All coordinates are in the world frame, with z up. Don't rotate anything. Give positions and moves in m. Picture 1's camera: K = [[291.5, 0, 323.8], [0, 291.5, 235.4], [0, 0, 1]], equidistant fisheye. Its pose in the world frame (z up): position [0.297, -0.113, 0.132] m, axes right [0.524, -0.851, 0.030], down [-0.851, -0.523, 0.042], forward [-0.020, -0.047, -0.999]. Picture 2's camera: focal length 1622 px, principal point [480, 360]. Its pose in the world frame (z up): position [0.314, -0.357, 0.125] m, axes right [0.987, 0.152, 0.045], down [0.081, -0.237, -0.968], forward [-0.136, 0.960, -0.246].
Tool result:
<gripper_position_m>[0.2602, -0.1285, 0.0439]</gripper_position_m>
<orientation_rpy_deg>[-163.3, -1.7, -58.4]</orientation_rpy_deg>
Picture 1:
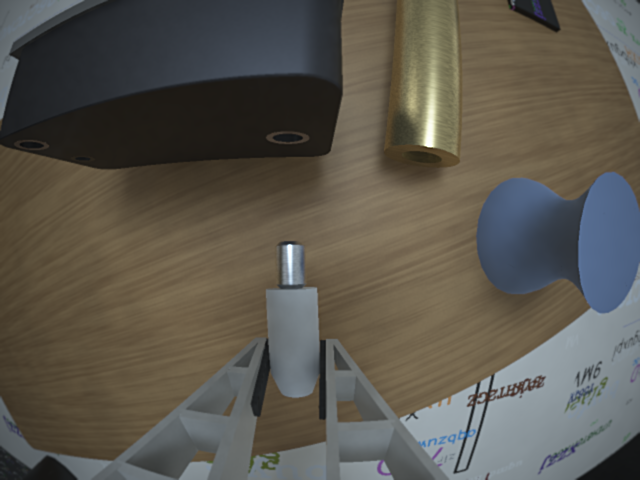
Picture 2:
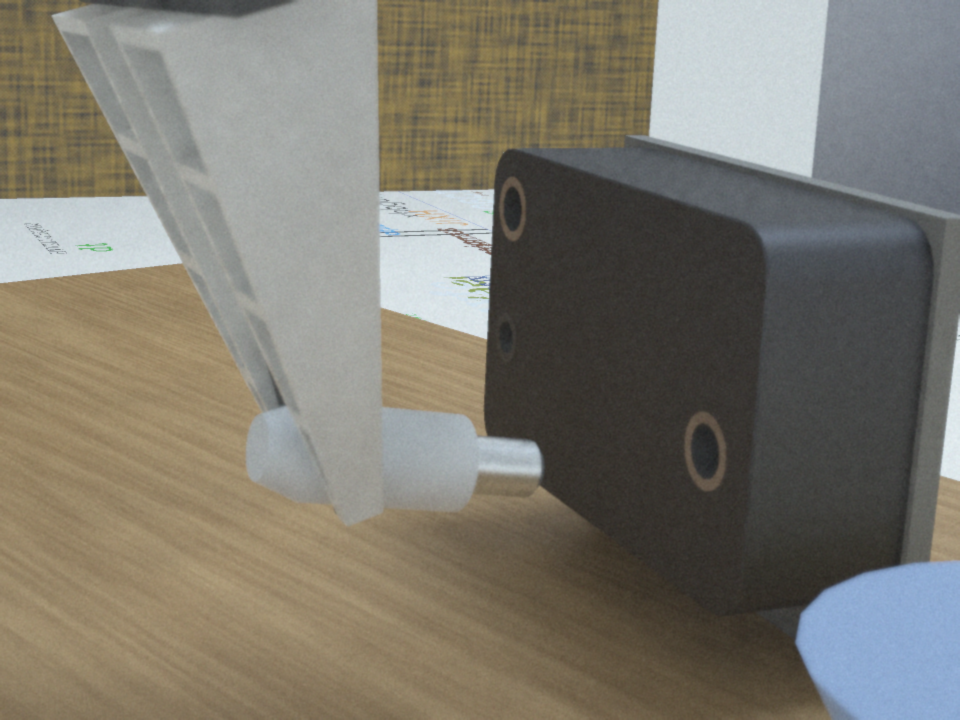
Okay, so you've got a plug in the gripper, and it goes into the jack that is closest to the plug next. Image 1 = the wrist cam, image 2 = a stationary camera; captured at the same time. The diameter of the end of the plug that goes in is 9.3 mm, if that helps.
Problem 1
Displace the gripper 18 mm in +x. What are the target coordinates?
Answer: [0.2782, -0.1285, 0.0439]
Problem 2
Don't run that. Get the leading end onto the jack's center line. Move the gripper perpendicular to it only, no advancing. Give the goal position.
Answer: [0.2597, -0.1277, 0.0440]
